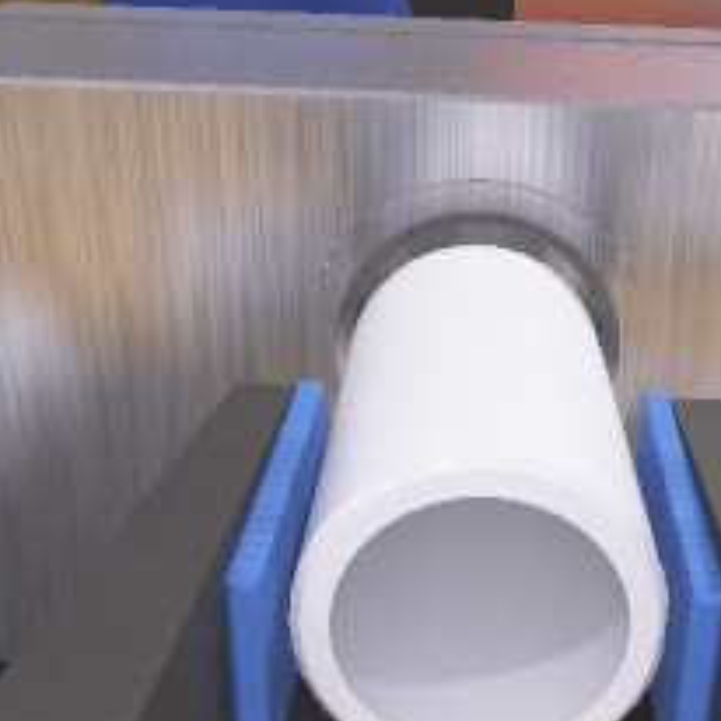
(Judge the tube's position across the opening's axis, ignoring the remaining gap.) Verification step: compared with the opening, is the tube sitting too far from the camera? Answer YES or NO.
NO
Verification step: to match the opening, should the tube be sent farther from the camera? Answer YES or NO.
YES
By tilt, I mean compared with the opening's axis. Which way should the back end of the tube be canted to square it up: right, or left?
It should be canted left.
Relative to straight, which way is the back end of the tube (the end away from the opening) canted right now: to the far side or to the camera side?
Camera side
